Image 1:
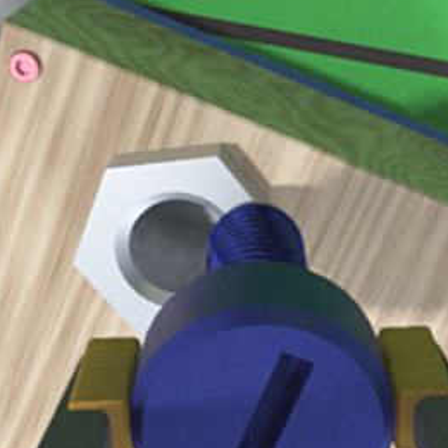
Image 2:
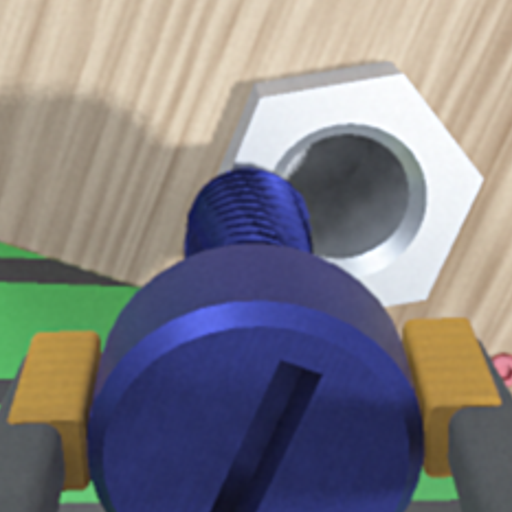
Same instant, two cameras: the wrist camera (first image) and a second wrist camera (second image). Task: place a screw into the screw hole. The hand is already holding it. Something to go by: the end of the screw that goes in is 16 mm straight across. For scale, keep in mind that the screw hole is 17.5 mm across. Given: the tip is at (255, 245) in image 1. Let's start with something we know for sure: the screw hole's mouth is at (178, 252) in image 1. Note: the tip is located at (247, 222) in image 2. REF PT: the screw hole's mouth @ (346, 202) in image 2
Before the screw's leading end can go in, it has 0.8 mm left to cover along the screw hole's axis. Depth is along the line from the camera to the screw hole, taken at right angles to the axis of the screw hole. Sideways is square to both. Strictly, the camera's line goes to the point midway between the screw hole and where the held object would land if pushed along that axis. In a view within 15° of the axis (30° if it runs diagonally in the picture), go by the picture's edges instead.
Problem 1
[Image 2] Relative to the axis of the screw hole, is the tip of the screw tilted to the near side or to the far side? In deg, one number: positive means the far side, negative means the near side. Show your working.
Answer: Tip at (247, 222)
50 mm back along its center line: (254, 422)
If it were straight, that would be at (300, 406)
The difference has a component of 0.3 px to the near side
At about 9.39 px/mm, that's 0.3 / 9.39 = 0.0 mm
Its tail end leans asin(0.0 / 50) = 0° that way
Final answer: 0
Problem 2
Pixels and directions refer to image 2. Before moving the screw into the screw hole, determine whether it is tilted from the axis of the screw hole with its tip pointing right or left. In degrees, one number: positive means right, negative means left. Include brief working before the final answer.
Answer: Tip at (247, 222)
50 mm back along its center line: (254, 422)
If it were straight, that would be at (300, 406)
The difference has a component of 48.4 px left
At about 10.69 px/mm, that's 48.4 / 10.69 = 4.5 mm
Its tail end leans asin(4.5 / 50) = 5° that way, so its tip points right
Final answer: +5
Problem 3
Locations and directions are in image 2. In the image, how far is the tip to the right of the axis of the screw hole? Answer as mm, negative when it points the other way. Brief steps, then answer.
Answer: Tip at (247, 222), screw hole at (346, 202)
Gap along the axis ≈ 0.8 mm
Pushed straight in, it lands at (246, 220)
Its miss has a component of 99.0 px left
Scale that way ≈ 7.72 px/mm
Offset = 99.0 / 7.72 = 12.8 mm
Final answer: -12.8
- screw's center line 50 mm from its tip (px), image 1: (261, 402)
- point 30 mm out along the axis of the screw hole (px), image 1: (148, 339)
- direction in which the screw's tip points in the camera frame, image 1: [-0.02, -0.40, 0.92]
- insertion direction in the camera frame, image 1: [0.07, -0.43, 0.90]
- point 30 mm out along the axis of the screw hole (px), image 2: (393, 293)
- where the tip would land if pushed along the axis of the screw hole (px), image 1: (256, 243)
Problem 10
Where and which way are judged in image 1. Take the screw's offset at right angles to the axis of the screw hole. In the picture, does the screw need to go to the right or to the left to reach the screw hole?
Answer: It needs to go to the left.
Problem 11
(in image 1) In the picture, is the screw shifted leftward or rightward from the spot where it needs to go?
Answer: It's shifted rightward.
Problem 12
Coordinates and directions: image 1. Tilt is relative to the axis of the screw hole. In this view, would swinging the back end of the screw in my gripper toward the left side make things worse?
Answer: No
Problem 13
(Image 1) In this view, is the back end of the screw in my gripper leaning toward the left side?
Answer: No
